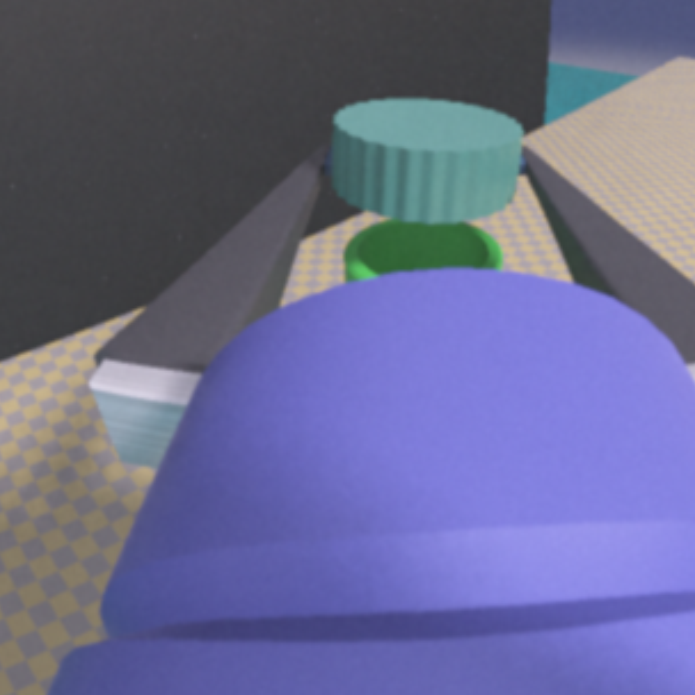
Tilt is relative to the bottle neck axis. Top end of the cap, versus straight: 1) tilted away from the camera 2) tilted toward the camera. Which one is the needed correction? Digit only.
2
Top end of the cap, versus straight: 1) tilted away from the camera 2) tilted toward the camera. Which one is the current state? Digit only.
1
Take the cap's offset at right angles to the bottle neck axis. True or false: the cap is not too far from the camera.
False
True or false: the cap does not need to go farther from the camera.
True
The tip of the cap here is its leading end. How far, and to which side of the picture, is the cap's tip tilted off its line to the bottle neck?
3° to the left
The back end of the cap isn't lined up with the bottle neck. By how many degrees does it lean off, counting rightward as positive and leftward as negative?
+3°
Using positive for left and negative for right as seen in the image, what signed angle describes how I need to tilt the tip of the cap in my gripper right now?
-3°
